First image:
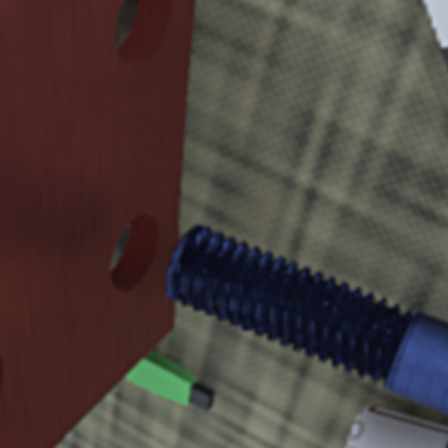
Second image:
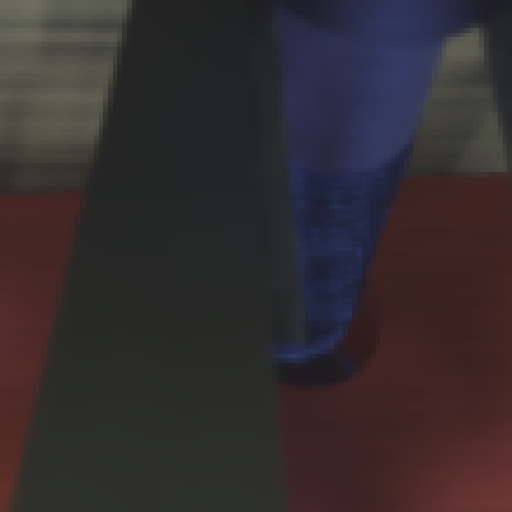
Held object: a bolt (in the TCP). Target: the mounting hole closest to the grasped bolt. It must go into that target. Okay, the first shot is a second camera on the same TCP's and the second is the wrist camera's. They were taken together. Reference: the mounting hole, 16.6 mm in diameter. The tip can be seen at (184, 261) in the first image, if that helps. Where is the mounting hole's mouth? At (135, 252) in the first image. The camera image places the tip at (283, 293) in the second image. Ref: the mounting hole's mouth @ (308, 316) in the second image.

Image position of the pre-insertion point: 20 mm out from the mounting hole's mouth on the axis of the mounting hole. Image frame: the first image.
(222, 287)

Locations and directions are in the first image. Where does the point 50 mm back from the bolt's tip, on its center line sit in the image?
(430, 361)

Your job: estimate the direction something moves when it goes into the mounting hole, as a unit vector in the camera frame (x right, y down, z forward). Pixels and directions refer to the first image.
[-0.92, -0.37, 0.17]

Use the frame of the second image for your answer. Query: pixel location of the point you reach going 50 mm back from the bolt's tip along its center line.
(341, 68)

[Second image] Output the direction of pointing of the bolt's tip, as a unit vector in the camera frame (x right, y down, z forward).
[-0.02, 0.57, 0.82]

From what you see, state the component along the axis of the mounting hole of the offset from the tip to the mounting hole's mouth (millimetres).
12.0 mm

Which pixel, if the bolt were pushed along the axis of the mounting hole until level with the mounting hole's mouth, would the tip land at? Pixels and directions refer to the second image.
(279, 327)

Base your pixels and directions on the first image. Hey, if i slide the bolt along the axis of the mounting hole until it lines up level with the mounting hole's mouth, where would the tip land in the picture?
(132, 241)

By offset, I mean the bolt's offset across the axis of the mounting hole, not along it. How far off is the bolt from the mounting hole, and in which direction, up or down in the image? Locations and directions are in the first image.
1.9 mm up

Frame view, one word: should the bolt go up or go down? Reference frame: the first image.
down

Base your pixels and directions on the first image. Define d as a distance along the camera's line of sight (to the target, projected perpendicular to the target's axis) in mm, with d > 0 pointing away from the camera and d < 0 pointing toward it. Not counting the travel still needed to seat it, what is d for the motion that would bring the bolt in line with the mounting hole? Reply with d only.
3.0

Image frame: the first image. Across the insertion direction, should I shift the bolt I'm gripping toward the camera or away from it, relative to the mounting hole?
I should shift it away from the camera.

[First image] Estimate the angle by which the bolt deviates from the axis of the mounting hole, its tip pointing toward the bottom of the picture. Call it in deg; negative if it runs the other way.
0

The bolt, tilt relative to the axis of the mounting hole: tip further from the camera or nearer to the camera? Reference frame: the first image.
nearer
